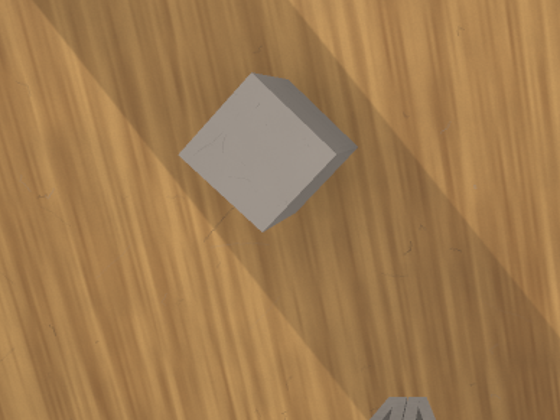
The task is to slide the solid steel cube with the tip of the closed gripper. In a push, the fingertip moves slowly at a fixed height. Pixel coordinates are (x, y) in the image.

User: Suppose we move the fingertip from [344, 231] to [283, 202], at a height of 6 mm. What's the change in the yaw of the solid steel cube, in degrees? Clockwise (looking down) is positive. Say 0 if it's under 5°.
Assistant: 32
